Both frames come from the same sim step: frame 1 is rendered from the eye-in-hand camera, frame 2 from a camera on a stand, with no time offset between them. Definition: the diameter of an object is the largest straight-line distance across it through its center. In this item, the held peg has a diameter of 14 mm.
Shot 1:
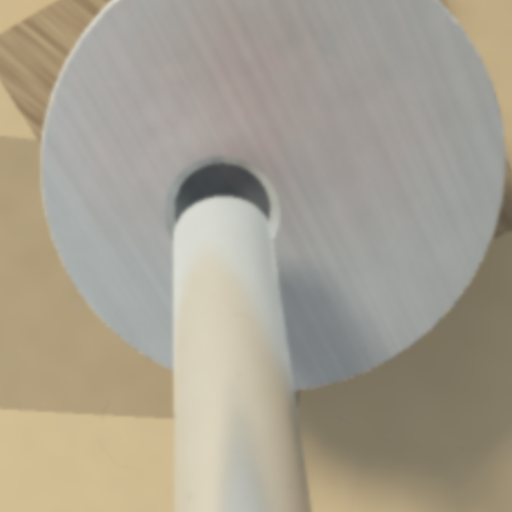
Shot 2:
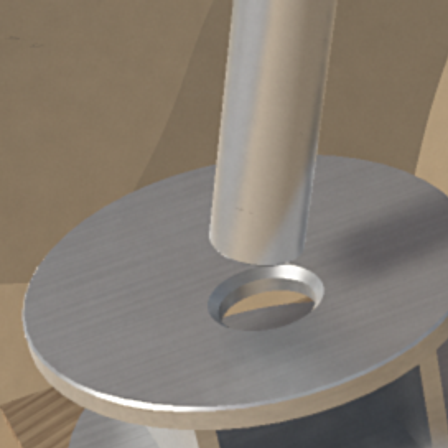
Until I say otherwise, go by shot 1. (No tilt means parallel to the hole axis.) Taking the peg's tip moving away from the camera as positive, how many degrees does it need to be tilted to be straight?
15°
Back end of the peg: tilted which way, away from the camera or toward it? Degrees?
Away from the camera, 15°
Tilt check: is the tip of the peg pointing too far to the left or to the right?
left
